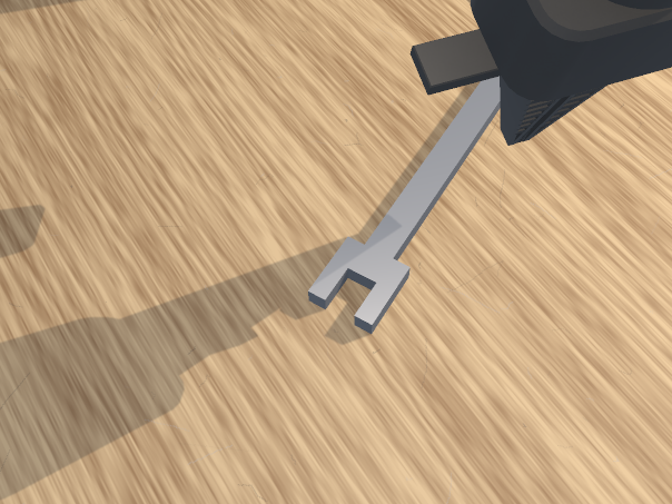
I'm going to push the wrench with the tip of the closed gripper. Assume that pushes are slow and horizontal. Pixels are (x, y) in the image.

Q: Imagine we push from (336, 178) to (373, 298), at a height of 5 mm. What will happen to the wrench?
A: It slides, and turns counterclockwise by about 20° (seen from above).
